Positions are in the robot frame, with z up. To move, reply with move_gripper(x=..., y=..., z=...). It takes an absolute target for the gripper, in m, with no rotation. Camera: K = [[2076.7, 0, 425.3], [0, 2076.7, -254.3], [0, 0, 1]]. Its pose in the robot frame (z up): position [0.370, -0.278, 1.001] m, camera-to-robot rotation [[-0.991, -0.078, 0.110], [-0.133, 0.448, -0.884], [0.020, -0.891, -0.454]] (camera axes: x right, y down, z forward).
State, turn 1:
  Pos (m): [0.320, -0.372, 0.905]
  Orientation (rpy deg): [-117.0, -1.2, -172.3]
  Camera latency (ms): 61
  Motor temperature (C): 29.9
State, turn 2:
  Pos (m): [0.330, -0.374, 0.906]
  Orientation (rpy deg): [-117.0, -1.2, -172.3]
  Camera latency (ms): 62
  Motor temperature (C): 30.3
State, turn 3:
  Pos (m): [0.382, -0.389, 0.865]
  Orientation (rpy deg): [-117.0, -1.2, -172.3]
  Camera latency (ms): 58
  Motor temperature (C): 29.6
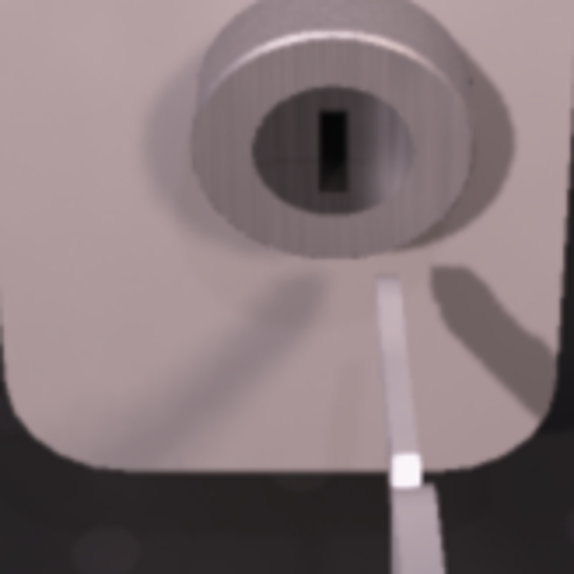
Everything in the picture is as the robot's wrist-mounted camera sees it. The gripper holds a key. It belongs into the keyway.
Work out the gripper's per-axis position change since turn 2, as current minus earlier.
[0.052, -0.015, -0.041]
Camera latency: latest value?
58 ms
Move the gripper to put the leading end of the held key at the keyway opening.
move_gripper(x=0.387, y=-0.390, z=0.879)
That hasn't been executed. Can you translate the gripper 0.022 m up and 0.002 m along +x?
move_gripper(x=0.384, y=-0.389, z=0.887)
